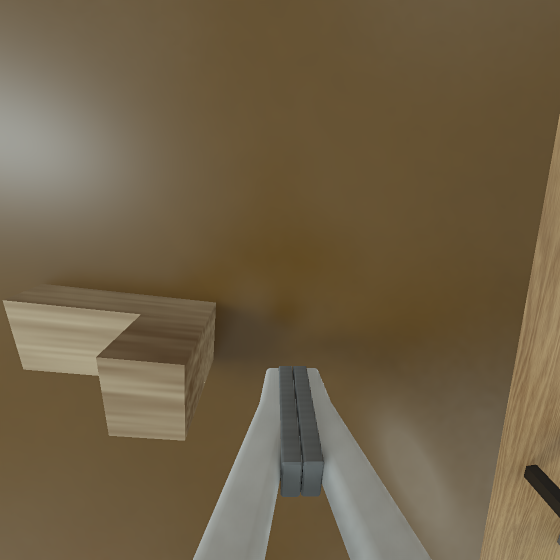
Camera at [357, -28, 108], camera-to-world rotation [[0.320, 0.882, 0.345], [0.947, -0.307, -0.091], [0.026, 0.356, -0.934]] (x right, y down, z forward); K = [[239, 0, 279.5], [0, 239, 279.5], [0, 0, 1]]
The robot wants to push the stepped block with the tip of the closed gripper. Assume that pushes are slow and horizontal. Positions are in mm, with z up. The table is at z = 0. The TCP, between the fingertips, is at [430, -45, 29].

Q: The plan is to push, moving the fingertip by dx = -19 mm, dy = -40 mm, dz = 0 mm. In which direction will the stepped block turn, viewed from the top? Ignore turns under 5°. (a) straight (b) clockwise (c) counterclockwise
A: a
